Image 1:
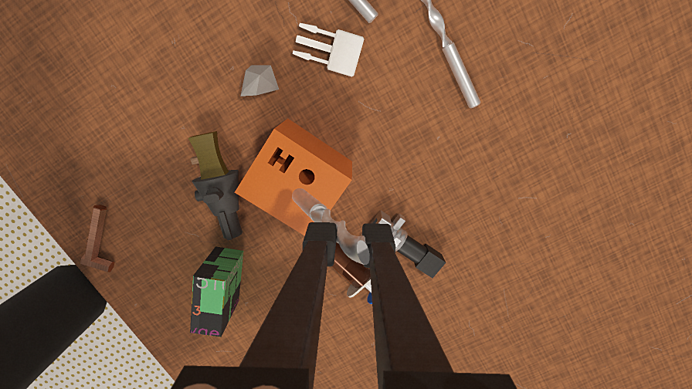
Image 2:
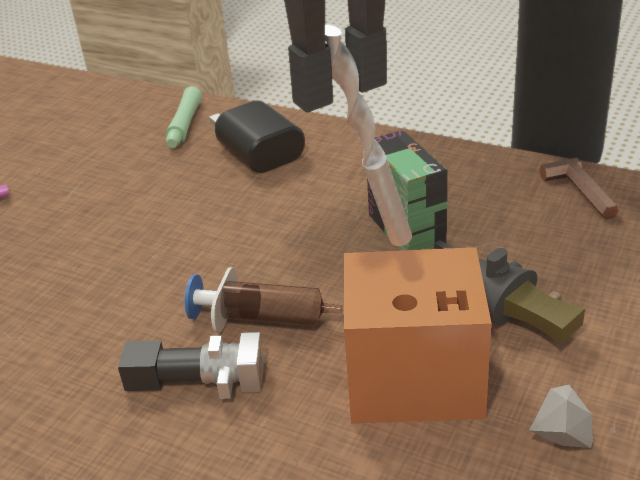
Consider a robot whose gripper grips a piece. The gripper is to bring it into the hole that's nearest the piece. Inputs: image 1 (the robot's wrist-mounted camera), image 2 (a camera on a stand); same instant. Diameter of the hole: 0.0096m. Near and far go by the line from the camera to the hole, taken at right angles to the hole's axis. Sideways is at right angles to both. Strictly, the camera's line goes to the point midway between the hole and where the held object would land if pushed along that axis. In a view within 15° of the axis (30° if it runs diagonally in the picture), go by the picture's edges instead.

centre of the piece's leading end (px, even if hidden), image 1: (299, 195)
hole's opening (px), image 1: (306, 177)
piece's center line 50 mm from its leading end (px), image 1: (322, 216)
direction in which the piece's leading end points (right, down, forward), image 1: [-0.30, -0.17, 0.94]
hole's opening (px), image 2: (404, 302)
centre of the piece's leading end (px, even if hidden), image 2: (401, 238)
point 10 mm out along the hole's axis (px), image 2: (404, 282)
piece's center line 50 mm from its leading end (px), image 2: (369, 146)
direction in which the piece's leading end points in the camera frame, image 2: [0.27, 0.58, 0.76]
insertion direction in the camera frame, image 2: [0.07, 0.80, 0.59]
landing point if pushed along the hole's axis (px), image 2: (402, 298)
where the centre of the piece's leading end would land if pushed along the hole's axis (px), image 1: (305, 181)
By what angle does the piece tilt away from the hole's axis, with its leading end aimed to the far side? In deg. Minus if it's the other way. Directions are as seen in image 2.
17
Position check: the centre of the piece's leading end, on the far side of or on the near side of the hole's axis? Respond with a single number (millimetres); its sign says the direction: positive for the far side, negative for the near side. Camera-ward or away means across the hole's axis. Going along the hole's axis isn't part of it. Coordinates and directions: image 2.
2.7
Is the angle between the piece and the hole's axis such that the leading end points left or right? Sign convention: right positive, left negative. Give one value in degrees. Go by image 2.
11
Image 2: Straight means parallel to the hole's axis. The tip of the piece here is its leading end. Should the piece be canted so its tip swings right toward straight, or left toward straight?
Left
